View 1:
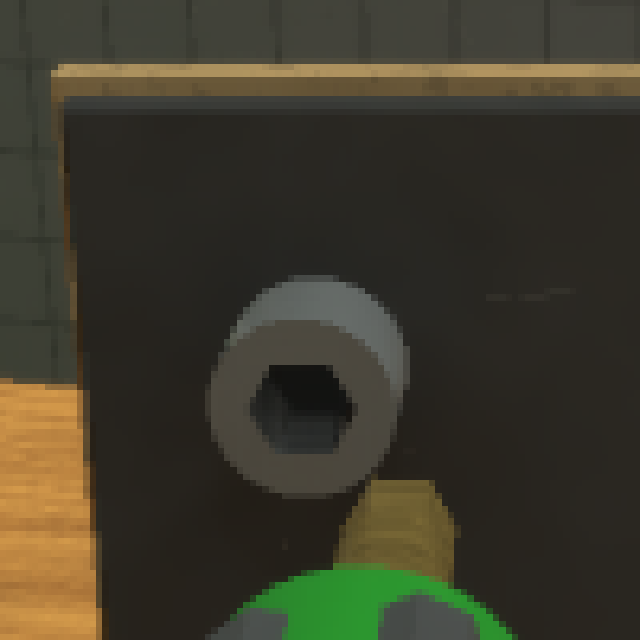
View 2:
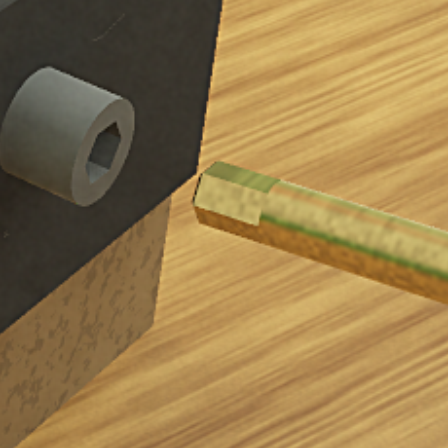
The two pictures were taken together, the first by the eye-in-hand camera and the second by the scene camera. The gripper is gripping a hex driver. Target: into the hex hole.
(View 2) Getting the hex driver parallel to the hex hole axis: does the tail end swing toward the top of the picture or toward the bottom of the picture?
Down
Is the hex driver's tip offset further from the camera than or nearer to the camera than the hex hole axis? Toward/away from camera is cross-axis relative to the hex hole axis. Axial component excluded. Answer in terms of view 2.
Further
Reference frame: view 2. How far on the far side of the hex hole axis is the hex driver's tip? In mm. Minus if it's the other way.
11
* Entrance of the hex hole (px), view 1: (302, 409)
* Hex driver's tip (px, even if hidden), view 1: (400, 524)
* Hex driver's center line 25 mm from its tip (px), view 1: (384, 628)
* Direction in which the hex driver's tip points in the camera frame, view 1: [0.01, -0.34, 0.94]
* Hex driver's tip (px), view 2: (205, 190)
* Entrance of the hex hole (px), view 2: (103, 152)
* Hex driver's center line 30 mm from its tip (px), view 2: (418, 258)
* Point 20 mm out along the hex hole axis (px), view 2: (235, 210)
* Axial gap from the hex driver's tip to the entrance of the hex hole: 11 mm
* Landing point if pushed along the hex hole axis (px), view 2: (133, 159)
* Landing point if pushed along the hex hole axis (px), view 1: (411, 473)
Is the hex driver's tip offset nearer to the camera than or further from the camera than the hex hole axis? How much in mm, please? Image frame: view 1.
Further, 3 mm
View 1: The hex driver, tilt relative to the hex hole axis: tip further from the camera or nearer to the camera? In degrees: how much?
Further, 6°
